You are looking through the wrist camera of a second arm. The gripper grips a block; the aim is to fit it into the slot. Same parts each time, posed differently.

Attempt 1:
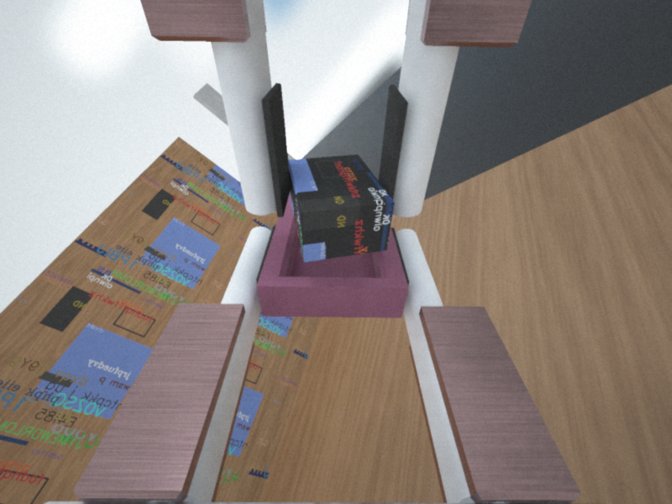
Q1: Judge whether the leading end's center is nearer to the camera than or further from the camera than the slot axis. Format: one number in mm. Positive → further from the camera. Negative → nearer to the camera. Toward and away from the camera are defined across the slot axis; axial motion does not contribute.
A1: -8.1
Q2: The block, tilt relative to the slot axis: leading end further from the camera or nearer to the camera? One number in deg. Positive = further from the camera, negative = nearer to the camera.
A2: 3

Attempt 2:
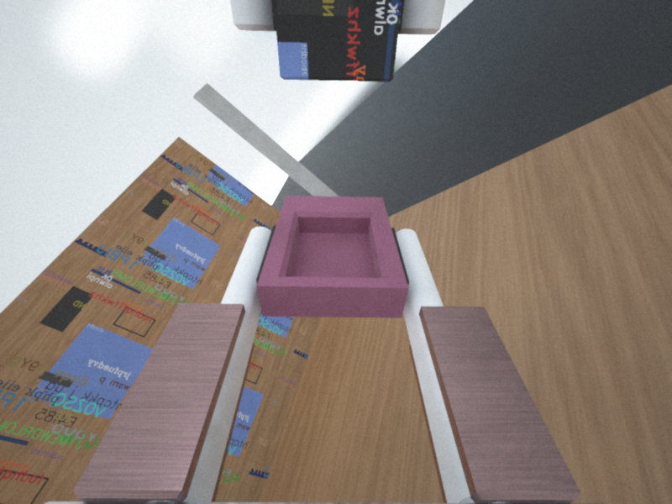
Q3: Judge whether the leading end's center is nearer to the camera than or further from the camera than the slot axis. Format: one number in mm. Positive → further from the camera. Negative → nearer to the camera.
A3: 0.0
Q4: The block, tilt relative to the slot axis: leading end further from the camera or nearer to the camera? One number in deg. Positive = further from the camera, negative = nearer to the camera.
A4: 0

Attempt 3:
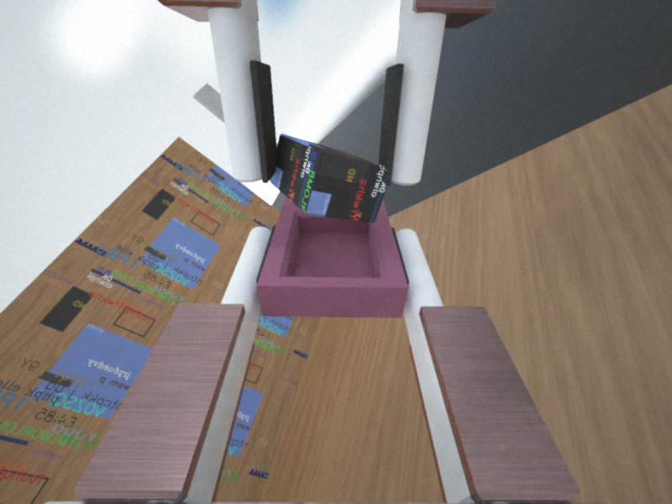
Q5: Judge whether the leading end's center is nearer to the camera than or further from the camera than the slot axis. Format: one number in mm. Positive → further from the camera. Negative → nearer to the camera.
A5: -0.8
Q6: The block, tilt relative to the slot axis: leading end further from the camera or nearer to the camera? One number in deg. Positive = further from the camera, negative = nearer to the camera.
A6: -15

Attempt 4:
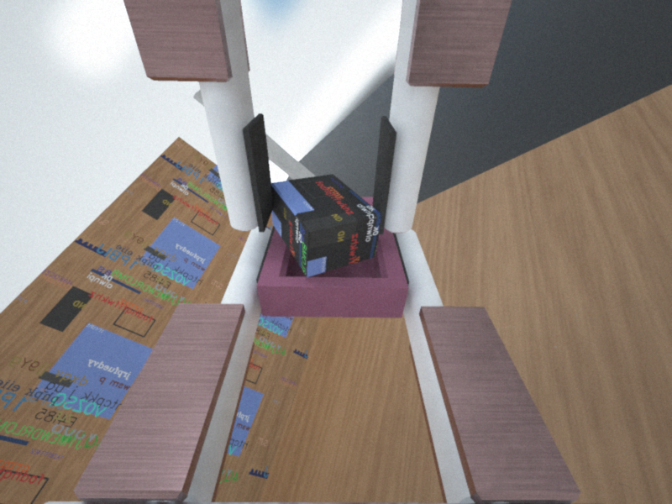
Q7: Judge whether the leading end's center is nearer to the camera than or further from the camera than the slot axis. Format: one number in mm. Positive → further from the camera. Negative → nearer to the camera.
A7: -3.9
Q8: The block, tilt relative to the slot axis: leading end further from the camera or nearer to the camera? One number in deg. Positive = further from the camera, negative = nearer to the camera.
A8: 1

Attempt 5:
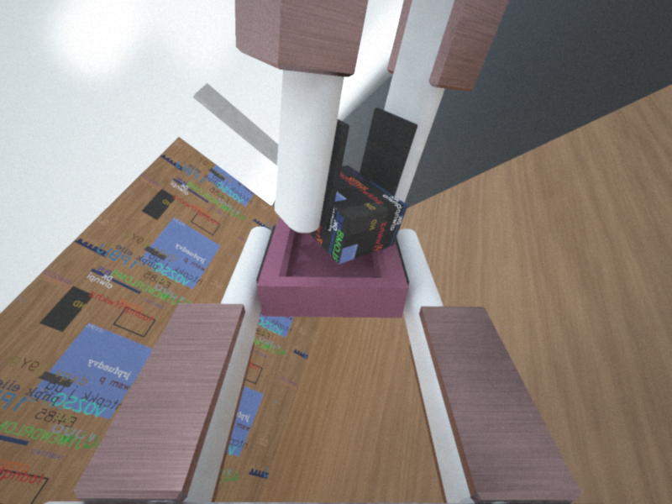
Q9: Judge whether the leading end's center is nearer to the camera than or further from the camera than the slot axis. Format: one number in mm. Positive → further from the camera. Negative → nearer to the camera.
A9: 1.9
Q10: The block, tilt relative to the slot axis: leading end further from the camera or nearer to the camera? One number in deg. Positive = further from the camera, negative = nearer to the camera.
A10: 1
